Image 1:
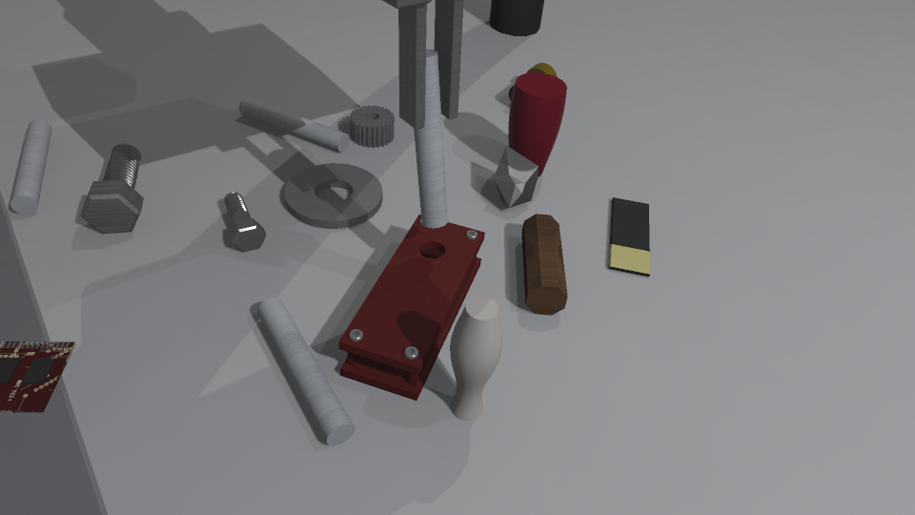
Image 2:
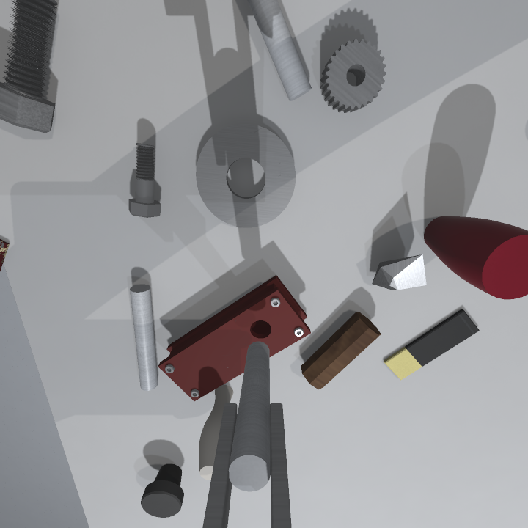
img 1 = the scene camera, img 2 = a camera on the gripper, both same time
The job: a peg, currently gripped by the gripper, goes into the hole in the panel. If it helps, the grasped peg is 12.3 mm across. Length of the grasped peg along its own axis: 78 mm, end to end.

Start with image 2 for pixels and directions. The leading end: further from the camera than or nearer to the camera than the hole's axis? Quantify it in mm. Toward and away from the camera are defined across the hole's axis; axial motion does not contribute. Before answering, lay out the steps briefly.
Image 2: leading end at (258, 351), hole at (260, 329)
Image 1: leading end at (434, 221), hole at (432, 249)
Let g be the gap along the axis, d the offset away from image 2's camera, and s the offset to the right in image 2
s ≈ -0.9 mm
In image 2 it looks 12.0 mm out along the axis: 0.55 g + 0.84 d = 12.0
In image 1 it looks 13.3 mm out along the axis: 0.75 g - 0.54 d + 0.38 s = 13.3
Solving: g = 19.4 mm, d = 1.6 mm
Final answer: further, 1.6 mm

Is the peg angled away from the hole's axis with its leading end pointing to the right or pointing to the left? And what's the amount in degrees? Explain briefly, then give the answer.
Leading end at (258, 351)
50 mm back along its center line: (254, 410)
If it were straight, that would be at (255, 431)
The difference has a component of 2.2 px to the left
At about 2.57 px/mm, that's 2.2 / 2.57 = 0.9 mm
Its tail end leans asin(0.9 / 50) = 1° that way, so its leading end points to the right
Final answer: right, 1 degree

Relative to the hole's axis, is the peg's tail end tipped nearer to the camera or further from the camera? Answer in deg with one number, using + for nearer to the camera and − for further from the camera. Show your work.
Leading end at (258, 351)
50 mm back along its center line: (254, 410)
If it were straight, that would be at (255, 431)
The difference has a component of 19.0 px nearer to the camera
At about 1.91 px/mm, that's 19.0 / 1.91 = 9.9 mm
Its tail end leans asin(9.9 / 50) = 11° that way, so its leading end points further from the camera
Final answer: +11
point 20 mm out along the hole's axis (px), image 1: (434, 218)
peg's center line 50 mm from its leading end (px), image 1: (427, 120)
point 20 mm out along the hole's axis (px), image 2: (260, 350)
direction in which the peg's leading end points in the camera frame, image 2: [0.01, -0.17, 0.99]
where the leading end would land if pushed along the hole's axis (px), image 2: (259, 331)
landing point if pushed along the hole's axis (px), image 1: (432, 252)
